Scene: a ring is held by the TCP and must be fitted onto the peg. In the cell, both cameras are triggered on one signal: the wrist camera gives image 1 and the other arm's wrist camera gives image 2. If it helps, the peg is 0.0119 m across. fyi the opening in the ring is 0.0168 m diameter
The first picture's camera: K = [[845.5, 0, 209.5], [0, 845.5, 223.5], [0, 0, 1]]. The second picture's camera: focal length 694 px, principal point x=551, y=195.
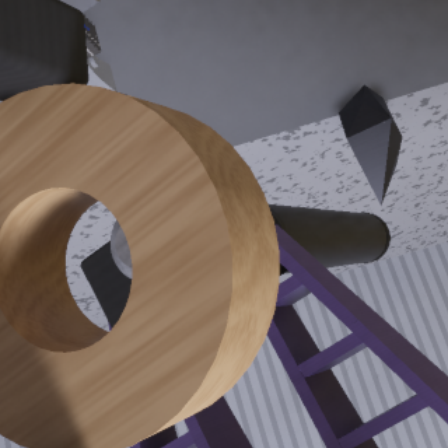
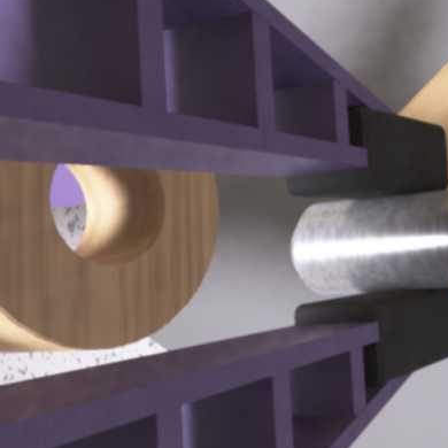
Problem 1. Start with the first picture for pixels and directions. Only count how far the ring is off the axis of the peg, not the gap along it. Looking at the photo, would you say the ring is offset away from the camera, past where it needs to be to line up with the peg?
No

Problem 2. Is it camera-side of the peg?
Yes.

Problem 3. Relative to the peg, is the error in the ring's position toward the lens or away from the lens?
Toward the lens

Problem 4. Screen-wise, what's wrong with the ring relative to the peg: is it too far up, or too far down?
It's too far down on the screen.

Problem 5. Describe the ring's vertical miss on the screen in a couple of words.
Too far down

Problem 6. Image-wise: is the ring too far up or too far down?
Too far down
